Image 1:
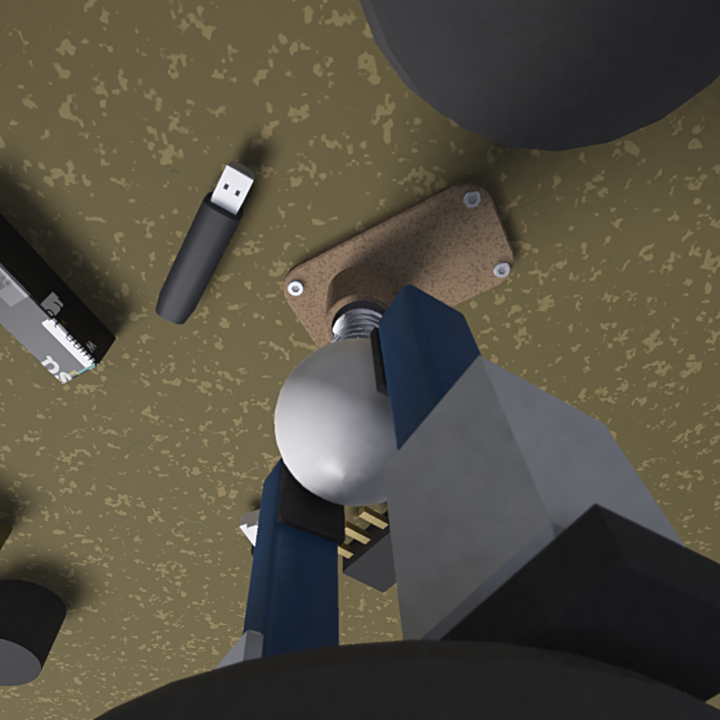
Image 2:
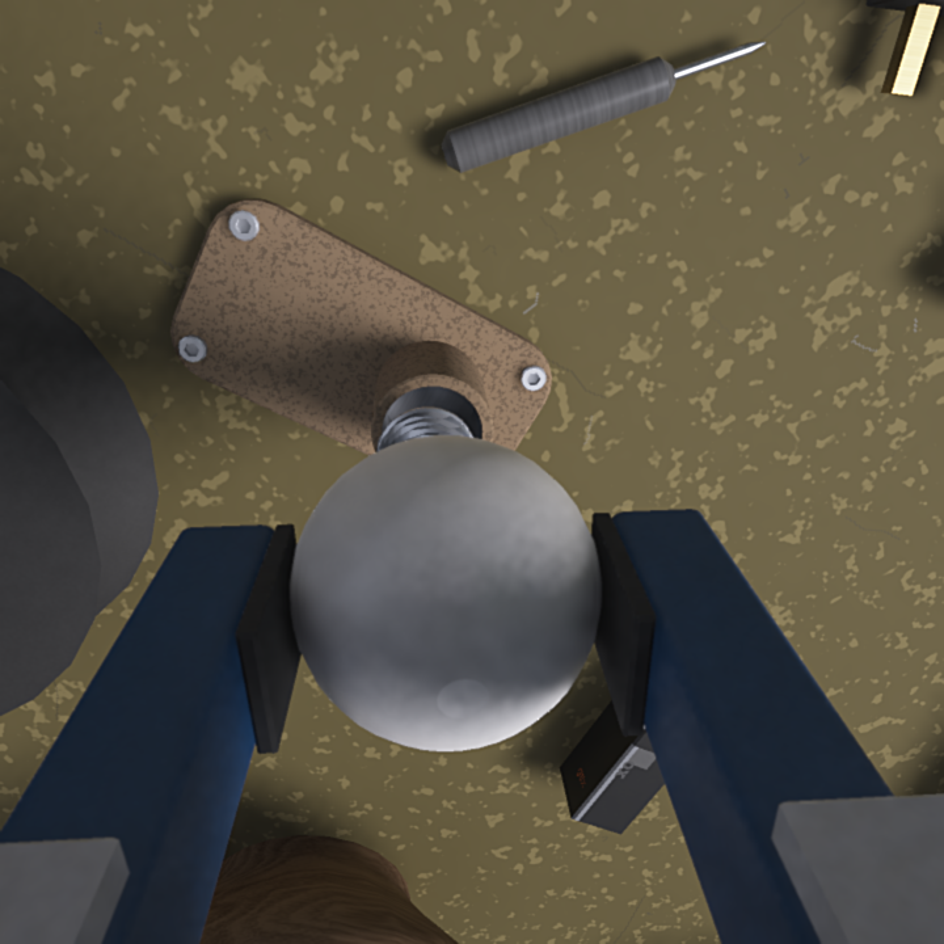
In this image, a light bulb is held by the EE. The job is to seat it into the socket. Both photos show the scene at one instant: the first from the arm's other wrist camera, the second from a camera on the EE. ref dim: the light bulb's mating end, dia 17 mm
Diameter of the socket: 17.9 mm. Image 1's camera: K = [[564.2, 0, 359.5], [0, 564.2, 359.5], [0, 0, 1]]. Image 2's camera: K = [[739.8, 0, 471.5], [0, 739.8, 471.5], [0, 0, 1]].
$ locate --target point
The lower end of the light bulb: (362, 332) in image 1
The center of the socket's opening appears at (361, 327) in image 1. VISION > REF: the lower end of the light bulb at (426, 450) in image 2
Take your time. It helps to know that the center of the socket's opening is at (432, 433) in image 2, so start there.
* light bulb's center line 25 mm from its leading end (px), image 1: (359, 384)
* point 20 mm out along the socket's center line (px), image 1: (363, 364)
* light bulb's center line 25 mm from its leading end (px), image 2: (437, 527)
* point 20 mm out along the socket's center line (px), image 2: (436, 485)
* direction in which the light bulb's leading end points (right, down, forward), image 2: [-0.12, -0.47, 0.88]
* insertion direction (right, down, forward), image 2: [-0.08, -0.44, 0.89]
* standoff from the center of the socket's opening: 5 mm
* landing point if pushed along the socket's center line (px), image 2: (425, 437)
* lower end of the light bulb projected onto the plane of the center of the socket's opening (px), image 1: (361, 323)
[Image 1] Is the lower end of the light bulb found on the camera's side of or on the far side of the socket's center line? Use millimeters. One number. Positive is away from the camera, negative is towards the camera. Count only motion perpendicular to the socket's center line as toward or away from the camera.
-1
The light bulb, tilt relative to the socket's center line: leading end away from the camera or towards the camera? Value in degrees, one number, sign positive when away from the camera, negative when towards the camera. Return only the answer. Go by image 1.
-1
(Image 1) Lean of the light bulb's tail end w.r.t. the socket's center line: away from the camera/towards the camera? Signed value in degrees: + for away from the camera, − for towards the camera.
1
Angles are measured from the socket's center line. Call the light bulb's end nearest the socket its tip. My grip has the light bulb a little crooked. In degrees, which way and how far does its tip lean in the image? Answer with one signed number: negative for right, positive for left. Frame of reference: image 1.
-3°
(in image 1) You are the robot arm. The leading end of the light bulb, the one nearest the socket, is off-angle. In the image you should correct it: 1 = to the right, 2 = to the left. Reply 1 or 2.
2
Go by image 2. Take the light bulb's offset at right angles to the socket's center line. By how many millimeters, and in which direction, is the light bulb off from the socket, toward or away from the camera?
1 mm away from the camera
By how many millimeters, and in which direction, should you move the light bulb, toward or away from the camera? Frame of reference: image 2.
1 mm toward the camera
